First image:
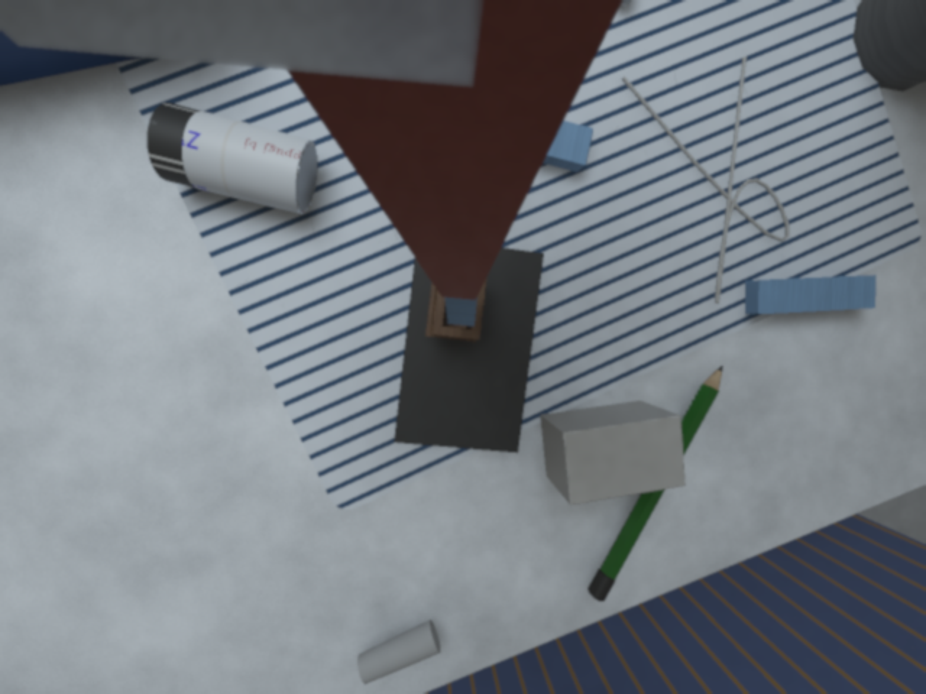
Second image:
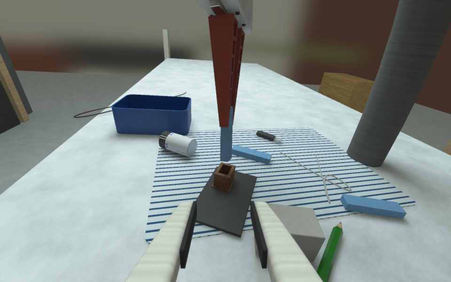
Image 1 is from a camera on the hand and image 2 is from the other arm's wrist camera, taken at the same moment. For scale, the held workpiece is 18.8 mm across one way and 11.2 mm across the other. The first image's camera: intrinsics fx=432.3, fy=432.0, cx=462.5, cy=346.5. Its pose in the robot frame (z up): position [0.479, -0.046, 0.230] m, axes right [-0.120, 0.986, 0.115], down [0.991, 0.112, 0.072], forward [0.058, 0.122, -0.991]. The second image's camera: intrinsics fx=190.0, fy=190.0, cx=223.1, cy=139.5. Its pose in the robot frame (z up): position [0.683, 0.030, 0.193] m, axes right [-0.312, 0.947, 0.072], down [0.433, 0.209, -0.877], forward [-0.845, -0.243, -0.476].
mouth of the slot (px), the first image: (459, 305)
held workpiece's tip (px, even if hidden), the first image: (463, 304)
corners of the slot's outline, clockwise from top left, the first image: (447, 280), (477, 284), (471, 329), (442, 326)
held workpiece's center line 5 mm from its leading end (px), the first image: (463, 300)
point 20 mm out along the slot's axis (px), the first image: (464, 304)
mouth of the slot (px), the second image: (225, 169)
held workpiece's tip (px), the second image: (226, 159)
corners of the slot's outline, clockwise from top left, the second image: (223, 164), (232, 166), (227, 175), (218, 172)
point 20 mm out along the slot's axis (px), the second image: (226, 157)
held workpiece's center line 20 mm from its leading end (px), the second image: (226, 145)
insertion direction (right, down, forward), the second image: [-0.07, 0.88, 0.48]
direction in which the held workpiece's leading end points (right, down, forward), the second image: [-0.02, 0.98, 0.19]
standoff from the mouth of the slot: 16.6 mm
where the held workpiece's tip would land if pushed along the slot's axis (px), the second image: (225, 169)
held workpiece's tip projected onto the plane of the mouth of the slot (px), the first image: (459, 305)
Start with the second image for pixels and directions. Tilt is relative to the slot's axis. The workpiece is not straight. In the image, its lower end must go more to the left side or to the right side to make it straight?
left
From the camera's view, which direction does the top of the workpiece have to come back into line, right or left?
Right
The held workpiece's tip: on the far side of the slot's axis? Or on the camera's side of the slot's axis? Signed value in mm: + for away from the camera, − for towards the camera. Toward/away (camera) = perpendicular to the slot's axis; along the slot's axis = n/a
0.0
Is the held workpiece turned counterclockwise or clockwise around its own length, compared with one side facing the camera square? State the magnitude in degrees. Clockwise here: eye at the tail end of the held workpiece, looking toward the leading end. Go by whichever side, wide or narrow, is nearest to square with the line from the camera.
Hard to tell from this view: probably between 23.0 degrees clockwise and 6.0 degrees counterclockwise. A closer look or another angle would help.
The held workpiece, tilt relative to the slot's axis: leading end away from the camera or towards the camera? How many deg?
17.2 degrees towards
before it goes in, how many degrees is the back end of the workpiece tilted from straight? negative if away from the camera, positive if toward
-17.2°
